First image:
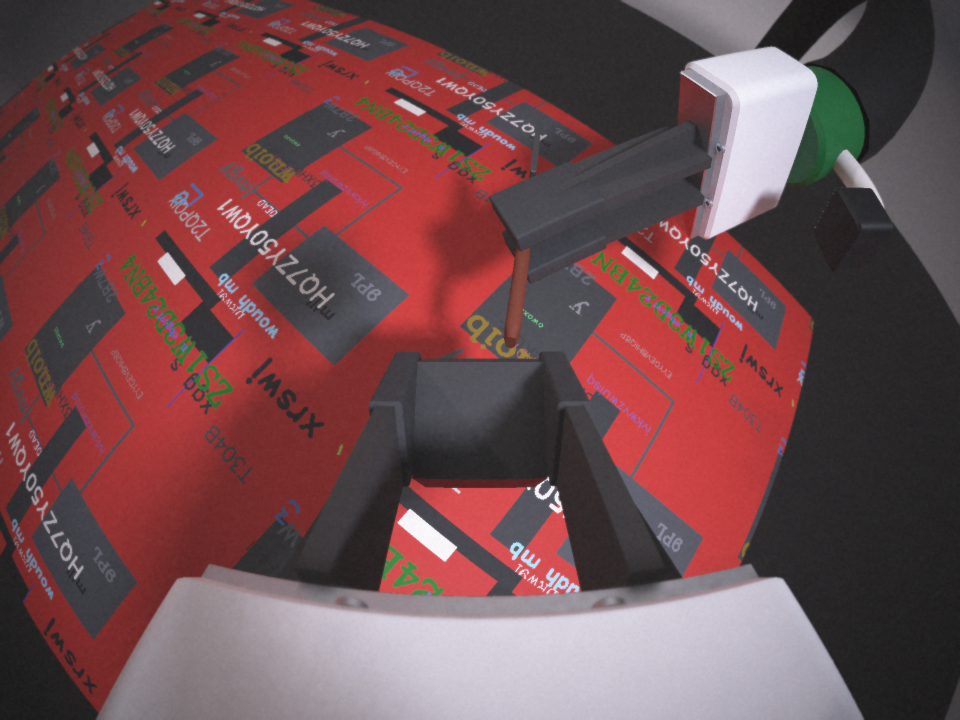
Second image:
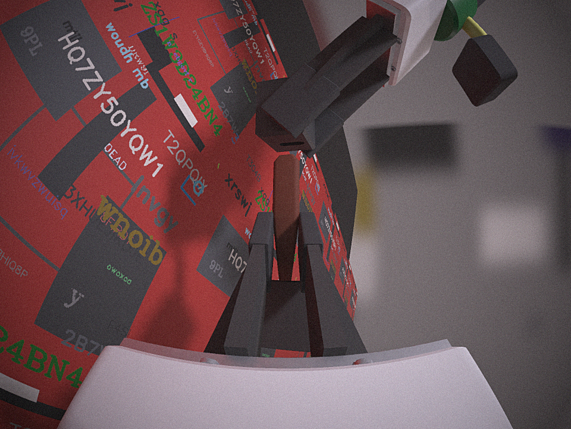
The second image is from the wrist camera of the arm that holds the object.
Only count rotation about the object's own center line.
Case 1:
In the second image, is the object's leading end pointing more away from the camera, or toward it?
Away

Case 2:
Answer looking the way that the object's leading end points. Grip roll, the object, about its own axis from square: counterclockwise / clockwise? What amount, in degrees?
15° counterclockwise

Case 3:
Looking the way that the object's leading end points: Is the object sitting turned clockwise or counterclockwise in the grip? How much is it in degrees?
15° counterclockwise
